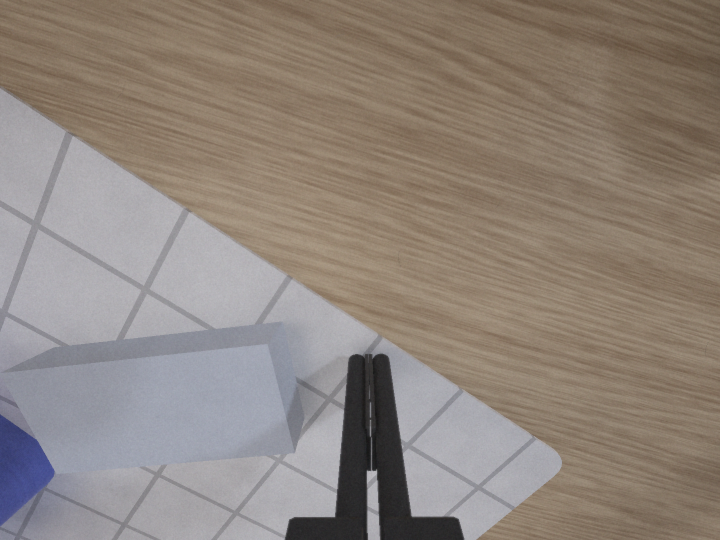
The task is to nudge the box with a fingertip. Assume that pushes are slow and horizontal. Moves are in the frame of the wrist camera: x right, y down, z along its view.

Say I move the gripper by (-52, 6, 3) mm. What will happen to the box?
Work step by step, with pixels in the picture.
The push goes from (369, 371) to (269, 382).
In the picture, it goes mostly left.
The center of mass is at (169, 398). Projected to the push's height, it's at (175, 391).
The push's line passes through the center of mass.
Pushing left, through the center of mass, slides it with almost no turn.
Answer: It slides along with almost no turn.
